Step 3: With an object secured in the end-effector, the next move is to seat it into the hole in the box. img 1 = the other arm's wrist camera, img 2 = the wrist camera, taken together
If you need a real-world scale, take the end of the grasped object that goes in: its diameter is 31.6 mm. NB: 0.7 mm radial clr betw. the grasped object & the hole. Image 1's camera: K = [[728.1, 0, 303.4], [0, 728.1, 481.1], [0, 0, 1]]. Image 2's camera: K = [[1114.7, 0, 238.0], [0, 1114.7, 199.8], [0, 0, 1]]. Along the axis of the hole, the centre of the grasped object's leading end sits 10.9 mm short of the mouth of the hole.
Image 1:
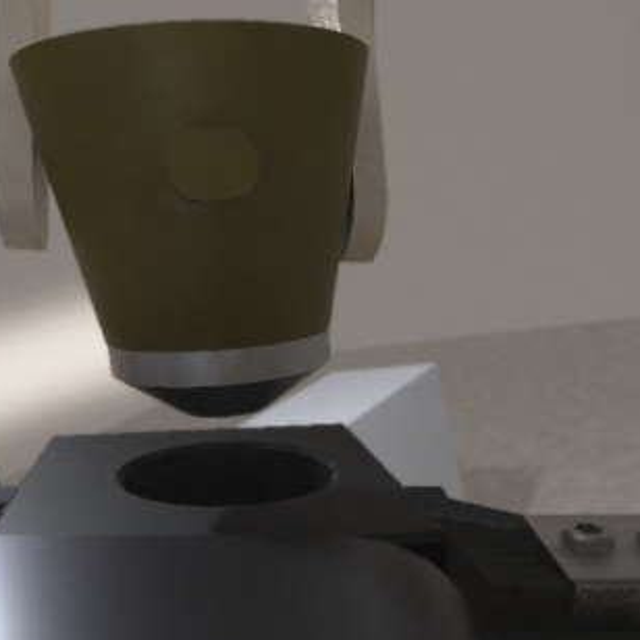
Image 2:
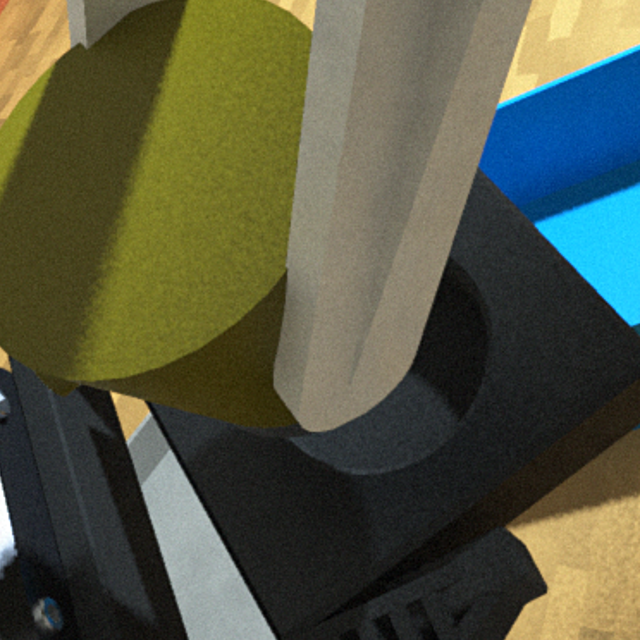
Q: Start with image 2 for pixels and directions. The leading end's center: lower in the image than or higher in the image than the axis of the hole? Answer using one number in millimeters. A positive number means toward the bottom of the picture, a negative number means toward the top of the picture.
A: 1.6
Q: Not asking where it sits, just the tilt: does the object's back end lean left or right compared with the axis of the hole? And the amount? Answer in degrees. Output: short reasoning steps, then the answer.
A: Leading end at (318, 336)
30 mm back along its center line: (209, 235)
If it were straight, that would be at (222, 240)
The difference has a component of 13.9 px left
At about 8.33 px/mm, that's 13.9 / 8.33 = 1.7 mm
Its back end leans asin(1.7 / 30) = 3° that way, so its leading end points right
Answer: 3 deg left
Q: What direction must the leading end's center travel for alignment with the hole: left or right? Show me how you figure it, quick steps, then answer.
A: Leading end at (318, 336), hole at (367, 349)
Gap along the axis ≈ 10.9 mm
Pushed straight in, it lands at (346, 364)
Its miss has a component of 22.7 px left
Scale that way ≈ 6.9 px/mm
Offset = 22.7 / 6.9 = 3.3 mm
Answer: right
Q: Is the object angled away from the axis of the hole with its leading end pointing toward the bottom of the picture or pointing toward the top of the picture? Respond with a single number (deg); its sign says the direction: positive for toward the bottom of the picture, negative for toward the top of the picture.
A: 2
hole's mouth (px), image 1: (229, 469)
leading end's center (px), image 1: (226, 406)
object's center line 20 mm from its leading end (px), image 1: (213, 267)
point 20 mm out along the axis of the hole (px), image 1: (224, 341)
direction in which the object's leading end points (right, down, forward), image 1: [0.06, 0.94, 0.34]
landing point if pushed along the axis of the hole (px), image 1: (228, 476)
